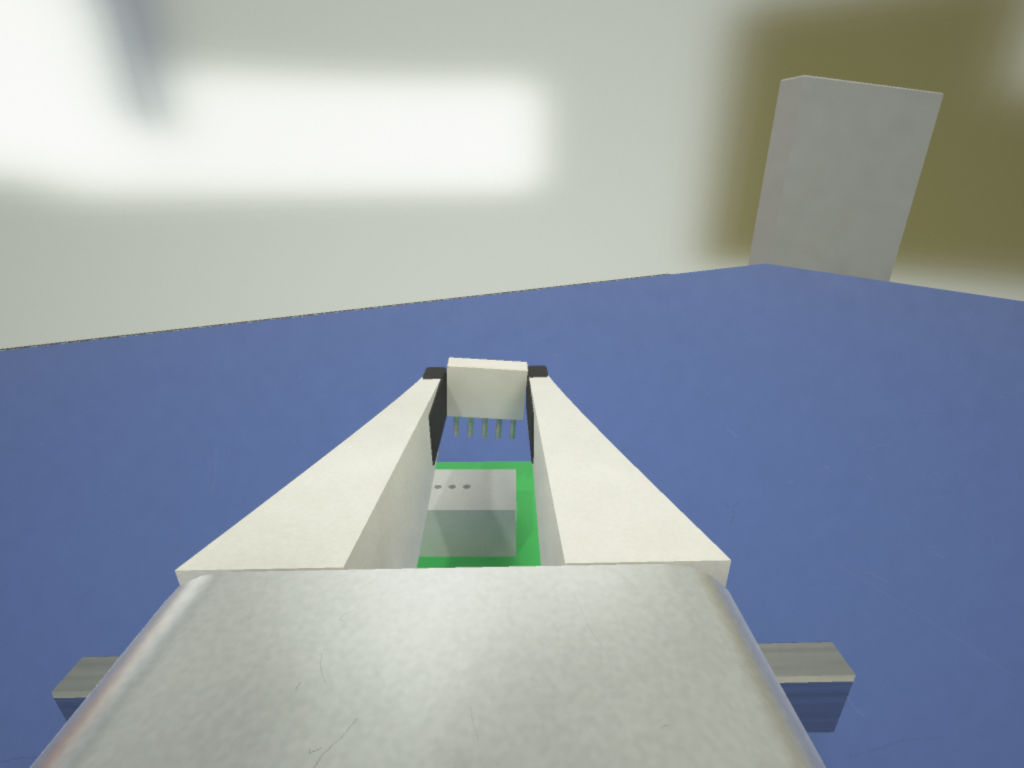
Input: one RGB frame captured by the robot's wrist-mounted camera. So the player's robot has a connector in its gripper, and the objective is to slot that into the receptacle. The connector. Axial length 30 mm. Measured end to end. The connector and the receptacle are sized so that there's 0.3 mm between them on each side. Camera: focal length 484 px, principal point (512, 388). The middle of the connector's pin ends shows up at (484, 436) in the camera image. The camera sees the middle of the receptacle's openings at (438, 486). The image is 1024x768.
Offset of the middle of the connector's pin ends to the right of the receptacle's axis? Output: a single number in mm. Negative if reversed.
17.4
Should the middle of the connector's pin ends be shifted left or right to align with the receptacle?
left
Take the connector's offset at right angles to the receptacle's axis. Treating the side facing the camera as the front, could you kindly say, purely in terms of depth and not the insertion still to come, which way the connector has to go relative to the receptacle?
Toward the front
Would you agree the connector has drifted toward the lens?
No
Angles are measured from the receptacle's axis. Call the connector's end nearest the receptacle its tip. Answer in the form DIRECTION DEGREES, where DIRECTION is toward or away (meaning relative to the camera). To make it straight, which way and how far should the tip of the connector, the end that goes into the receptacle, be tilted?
toward 7
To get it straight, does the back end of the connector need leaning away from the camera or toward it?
Away from the camera
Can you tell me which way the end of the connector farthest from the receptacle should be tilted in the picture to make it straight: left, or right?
Left
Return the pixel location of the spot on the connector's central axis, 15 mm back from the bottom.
(486, 401)
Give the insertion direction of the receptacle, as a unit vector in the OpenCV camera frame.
[0.01, 0.92, 0.39]
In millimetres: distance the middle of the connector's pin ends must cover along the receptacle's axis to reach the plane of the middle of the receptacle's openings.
13.8 mm
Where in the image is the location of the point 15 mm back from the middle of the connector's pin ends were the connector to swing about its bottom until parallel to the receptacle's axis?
(482, 398)
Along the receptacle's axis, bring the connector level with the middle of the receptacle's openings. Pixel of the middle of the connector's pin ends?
(485, 469)
